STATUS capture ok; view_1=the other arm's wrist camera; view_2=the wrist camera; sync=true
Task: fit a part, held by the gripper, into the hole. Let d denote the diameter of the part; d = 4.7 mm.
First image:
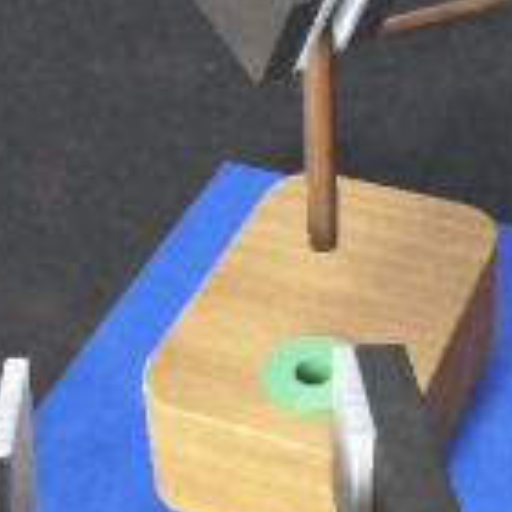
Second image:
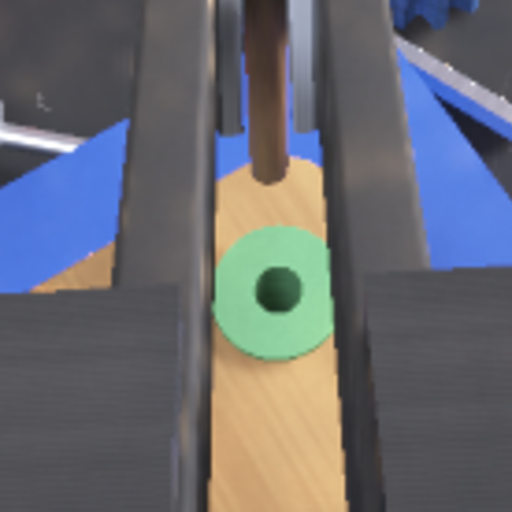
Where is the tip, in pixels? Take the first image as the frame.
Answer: (323, 243)

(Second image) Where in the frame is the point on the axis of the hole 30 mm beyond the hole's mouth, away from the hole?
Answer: (276, 186)

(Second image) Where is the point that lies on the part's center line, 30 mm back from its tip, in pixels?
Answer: (265, 38)

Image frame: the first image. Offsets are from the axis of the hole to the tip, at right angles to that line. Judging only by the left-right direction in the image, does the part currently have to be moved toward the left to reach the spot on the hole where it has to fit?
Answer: Yes

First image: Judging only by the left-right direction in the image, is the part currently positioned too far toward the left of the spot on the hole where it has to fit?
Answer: No

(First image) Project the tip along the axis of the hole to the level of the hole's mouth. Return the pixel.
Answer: (327, 379)

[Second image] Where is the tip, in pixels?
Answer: (269, 166)

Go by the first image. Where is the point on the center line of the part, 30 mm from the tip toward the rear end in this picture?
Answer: (318, 82)

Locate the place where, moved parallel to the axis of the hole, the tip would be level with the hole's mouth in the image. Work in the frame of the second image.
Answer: (271, 268)

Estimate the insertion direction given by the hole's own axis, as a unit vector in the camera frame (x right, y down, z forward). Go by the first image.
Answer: [0.03, 0.82, 0.58]

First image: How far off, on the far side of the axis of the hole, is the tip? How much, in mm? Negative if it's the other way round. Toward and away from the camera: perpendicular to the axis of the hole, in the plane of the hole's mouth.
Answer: -1.9

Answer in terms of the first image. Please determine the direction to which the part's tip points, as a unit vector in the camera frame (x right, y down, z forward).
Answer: [0.03, 0.82, 0.58]

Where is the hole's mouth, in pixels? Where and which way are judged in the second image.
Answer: (278, 289)

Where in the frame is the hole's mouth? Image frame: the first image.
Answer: (313, 372)

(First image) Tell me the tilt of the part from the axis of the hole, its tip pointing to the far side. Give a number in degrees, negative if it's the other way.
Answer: 0

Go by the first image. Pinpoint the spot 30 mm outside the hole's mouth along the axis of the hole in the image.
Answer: (307, 232)
